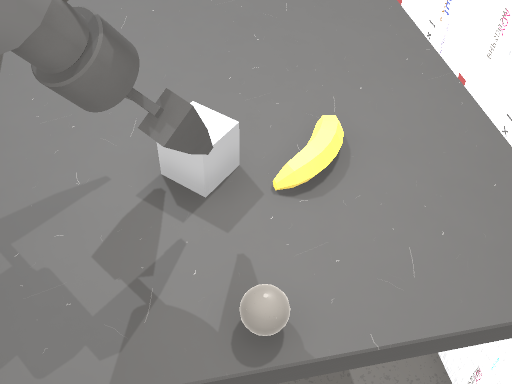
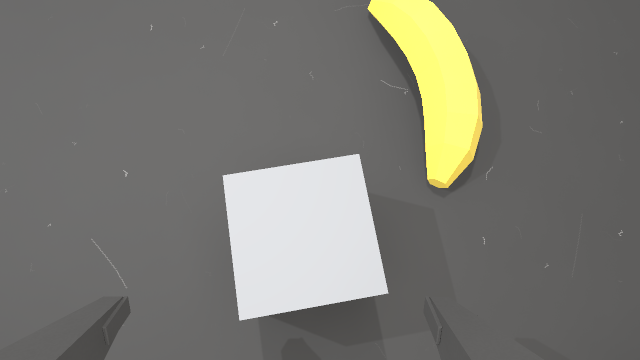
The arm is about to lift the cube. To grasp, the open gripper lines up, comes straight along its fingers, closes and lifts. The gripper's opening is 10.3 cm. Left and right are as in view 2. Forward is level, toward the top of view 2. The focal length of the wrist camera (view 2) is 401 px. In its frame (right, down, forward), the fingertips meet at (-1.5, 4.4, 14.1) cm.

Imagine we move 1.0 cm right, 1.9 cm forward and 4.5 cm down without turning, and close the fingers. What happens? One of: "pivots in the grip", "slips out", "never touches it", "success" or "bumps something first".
success
